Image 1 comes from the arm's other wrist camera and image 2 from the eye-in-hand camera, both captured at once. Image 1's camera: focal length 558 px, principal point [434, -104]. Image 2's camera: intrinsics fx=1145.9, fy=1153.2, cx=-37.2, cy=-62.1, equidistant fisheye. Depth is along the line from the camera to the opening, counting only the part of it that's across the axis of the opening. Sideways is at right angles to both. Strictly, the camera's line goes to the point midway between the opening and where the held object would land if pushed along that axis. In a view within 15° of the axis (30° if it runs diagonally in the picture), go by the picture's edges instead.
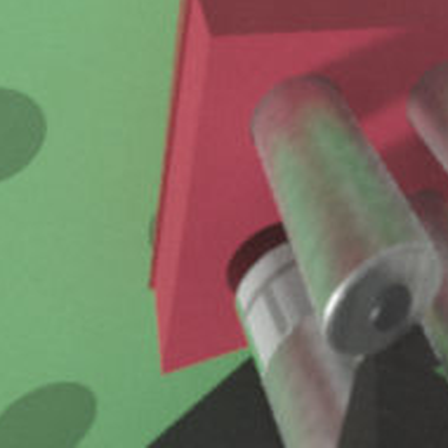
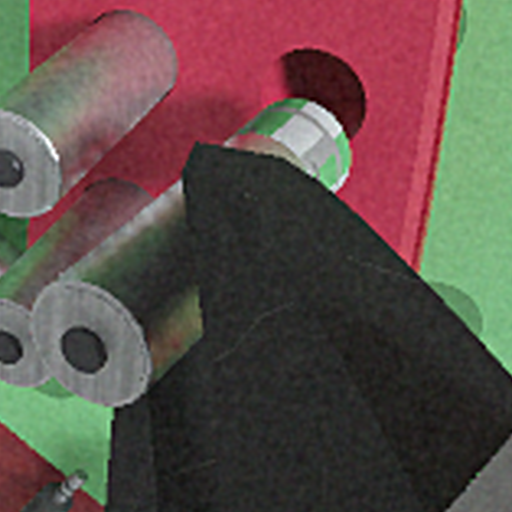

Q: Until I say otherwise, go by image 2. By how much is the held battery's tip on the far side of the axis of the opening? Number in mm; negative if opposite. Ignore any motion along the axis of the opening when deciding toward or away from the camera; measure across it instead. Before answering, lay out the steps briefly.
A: Image 2: leading end at [300, 149], opening at [313, 100]
Image 1: leading end at [281, 277], opening at [272, 259]
Let g be the gap along the axis, d the offset away from image 2's camera, and s the offset to the right in image 2
s ≈ 2.3 mm
In image 2 it looks 6.0 mm out along the axis: 0.5 g + 0.87 d - 0.01 s = 6.0
In image 1 it looks 2.8 mm out along the axis: 0.76 g - 0.46 d - 0.46 s = 2.8
Solving: g = 6.9 mm, d = 3.0 mm
Answer: 3.0
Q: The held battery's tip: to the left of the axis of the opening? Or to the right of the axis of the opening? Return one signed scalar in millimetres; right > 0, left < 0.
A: 2.3
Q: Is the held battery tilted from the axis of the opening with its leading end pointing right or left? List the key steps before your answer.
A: Leading end at [300, 149]
50 mm back along its center line: [87, 347]
If it were straight, that would be at [138, 378]
The difference has a component of 59.9 px left
At about 10.31 px/mm, that's 59.9 / 10.31 = 5.8 mm
Its back end leans asin(5.8 / 50) = 7° that way, so its leading end points right
Answer: Right
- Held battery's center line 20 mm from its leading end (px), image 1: [338, 404]
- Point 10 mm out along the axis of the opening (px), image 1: [288, 312]
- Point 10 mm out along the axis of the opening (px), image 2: [290, 132]
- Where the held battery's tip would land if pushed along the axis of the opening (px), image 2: [316, 126]
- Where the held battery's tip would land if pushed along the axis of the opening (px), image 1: [270, 242]
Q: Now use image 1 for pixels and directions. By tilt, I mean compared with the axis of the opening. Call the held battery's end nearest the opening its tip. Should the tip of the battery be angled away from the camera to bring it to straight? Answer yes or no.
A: yes
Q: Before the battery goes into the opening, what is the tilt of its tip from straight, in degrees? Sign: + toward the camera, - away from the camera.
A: +4°
